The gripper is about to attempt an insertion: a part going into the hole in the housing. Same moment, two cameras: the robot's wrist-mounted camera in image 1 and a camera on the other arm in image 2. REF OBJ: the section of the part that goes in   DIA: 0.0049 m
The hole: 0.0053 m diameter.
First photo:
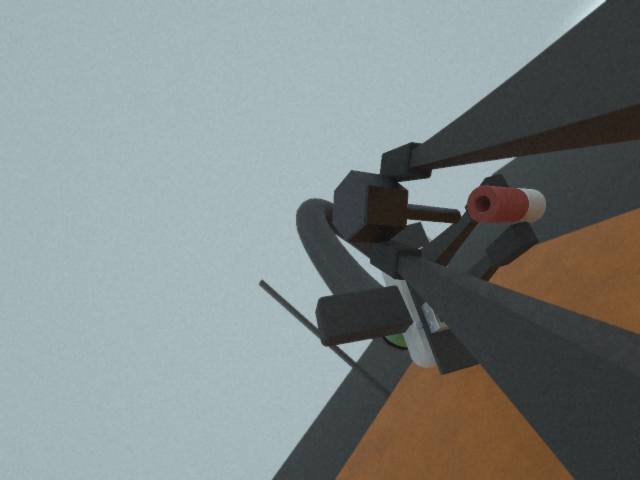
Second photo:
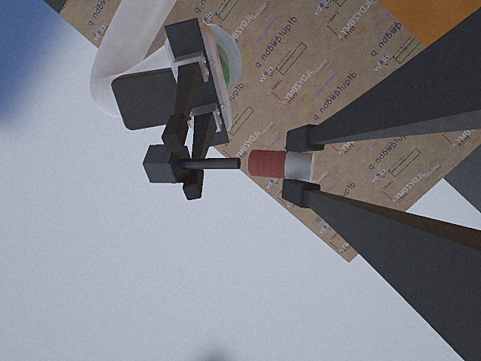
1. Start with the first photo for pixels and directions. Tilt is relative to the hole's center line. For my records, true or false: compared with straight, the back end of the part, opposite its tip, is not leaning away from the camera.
False

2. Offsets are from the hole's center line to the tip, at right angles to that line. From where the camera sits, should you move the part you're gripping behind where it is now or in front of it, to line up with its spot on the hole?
In front

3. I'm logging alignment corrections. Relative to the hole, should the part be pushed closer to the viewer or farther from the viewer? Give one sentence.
It should be pushed closer to the viewer.

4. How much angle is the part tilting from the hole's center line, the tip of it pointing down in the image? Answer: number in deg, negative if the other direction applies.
3

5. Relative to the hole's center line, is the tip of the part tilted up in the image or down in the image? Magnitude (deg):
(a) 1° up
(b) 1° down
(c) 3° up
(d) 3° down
d

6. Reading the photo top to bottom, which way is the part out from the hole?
Toward the bottom

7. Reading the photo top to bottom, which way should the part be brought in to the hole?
Toward the top

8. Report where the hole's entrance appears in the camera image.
(481, 204)

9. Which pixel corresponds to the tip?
(454, 216)

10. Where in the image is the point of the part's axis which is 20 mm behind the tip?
(409, 211)

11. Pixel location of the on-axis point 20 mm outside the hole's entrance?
(438, 202)

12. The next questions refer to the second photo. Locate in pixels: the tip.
(238, 163)

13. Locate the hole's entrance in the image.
(252, 162)

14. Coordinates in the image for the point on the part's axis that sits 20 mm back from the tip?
(197, 163)

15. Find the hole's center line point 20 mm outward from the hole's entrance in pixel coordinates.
(212, 159)

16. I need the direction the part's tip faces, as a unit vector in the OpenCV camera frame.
[0.94, 0.01, -0.35]

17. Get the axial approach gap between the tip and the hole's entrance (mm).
2.9 mm

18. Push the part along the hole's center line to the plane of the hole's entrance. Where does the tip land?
(245, 163)

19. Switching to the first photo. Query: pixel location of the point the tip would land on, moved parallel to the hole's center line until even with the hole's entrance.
(460, 216)

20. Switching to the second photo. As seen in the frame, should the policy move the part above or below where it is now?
Above
